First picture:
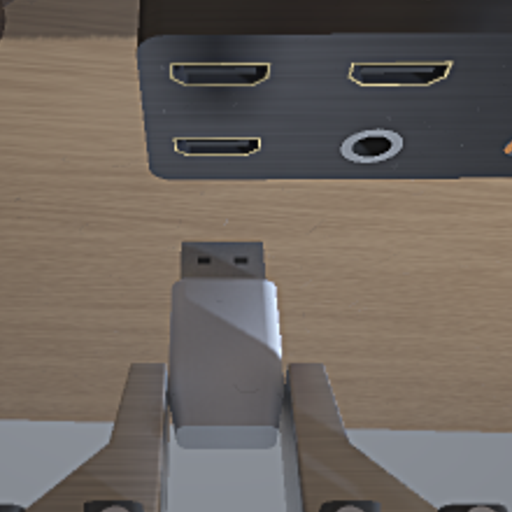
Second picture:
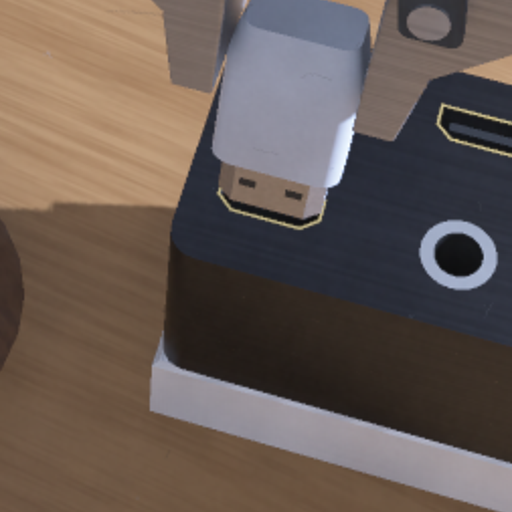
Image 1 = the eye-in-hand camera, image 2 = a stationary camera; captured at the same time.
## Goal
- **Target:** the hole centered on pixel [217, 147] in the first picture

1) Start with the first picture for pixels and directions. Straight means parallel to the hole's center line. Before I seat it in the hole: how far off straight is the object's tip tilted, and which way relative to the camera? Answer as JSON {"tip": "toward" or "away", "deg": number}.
{"tip": "away", "deg": 13}
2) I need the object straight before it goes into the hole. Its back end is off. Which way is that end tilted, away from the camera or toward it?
Toward the camera.
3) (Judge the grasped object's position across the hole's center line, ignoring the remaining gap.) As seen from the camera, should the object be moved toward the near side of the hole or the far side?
near
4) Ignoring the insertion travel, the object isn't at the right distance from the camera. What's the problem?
It's too far from the camera.
